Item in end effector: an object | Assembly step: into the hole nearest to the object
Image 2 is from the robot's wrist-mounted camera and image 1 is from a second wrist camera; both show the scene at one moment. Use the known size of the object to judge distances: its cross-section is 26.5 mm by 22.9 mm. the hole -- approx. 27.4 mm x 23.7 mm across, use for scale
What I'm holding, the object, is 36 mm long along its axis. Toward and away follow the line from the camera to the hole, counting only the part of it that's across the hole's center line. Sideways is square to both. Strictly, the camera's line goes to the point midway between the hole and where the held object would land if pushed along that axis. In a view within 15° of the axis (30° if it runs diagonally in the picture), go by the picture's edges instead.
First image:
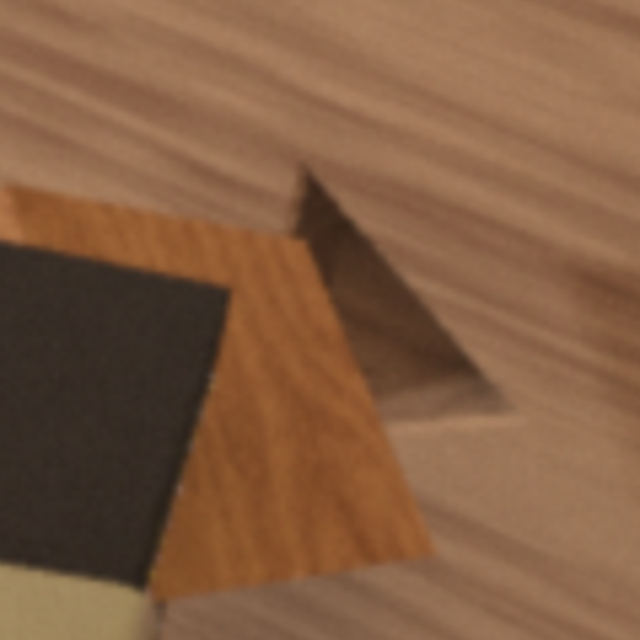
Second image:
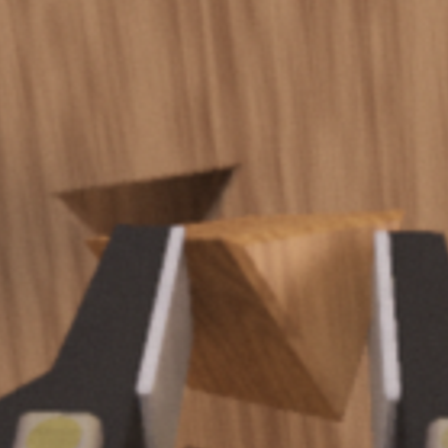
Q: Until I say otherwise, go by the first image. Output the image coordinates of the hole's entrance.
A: (351, 344)
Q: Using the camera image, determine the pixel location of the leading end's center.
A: (294, 441)
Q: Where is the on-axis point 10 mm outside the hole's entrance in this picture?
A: (290, 396)
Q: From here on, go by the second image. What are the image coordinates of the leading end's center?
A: (173, 281)
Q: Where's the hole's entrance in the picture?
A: (156, 230)
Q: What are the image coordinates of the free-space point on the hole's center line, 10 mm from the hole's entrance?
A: (164, 248)
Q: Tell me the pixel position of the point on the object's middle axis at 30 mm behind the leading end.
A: (302, 288)
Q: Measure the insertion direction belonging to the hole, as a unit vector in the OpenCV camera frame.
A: [-0.30, -0.19, 0.93]
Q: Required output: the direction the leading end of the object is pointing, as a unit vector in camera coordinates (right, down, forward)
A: [-0.64, 0.07, 0.76]
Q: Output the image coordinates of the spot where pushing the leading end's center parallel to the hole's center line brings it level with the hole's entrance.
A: (160, 250)
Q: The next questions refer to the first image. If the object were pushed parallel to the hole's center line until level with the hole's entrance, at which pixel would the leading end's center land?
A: (386, 357)
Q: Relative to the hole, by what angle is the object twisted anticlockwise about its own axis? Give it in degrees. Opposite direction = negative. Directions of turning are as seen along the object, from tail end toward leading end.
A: -6
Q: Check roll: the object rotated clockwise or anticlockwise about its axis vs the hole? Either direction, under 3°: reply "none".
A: clockwise
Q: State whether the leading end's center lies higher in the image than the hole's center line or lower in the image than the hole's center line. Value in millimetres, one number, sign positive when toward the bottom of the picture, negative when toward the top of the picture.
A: +3
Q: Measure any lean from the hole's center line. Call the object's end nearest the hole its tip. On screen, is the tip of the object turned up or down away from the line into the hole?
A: down
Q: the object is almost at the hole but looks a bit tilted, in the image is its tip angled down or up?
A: its tip is angled down.
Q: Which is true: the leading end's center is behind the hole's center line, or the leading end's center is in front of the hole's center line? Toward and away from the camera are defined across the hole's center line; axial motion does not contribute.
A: in front
